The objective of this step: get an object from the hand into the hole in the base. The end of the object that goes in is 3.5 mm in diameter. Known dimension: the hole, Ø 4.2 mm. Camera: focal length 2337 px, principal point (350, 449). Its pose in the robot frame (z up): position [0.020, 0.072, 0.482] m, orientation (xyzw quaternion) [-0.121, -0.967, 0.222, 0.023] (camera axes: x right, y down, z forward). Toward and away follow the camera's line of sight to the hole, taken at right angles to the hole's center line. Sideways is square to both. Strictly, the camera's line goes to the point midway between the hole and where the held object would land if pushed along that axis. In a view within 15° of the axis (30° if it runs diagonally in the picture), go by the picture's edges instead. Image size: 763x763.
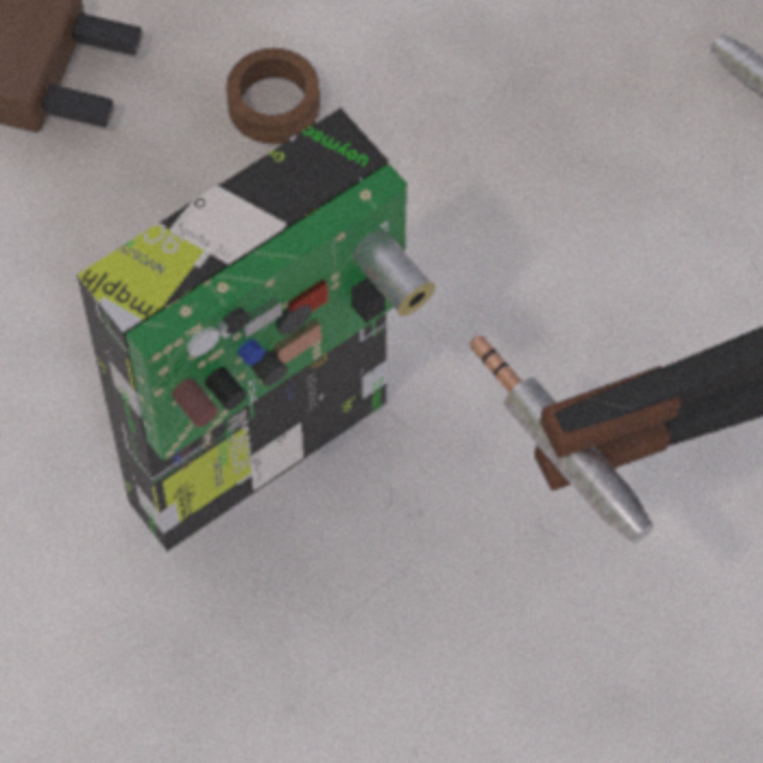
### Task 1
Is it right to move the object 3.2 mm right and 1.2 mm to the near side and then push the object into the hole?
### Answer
Not yet. That move goes the wrong way. Shift the object 3.2 mm left and 1.2 mm to the near side. Then slide it straight in.

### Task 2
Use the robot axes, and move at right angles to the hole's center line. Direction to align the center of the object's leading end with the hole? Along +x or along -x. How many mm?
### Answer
+x, 3.2 mm

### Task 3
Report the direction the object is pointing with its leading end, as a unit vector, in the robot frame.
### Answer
[0.37, -0.93, -0.01]

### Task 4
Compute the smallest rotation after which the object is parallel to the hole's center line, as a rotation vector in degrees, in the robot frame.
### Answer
[-1, 0, 1]

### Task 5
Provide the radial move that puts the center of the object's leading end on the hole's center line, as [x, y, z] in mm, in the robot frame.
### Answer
[3.2, 1.3, 0.1]

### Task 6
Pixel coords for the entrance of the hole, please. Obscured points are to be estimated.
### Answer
(416, 299)

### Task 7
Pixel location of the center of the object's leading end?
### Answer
(474, 339)

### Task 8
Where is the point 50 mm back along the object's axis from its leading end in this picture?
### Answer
(641, 532)

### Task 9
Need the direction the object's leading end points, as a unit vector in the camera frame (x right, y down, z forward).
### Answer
[-0.59, -0.72, 0.37]

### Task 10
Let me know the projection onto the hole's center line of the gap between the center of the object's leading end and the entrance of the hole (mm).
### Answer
13.7 mm

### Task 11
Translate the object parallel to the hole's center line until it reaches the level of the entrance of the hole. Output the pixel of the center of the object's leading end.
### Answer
(430, 289)

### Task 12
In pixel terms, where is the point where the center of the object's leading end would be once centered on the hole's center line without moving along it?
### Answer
(460, 349)

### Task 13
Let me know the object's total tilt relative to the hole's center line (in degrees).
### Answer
1.2 degrees
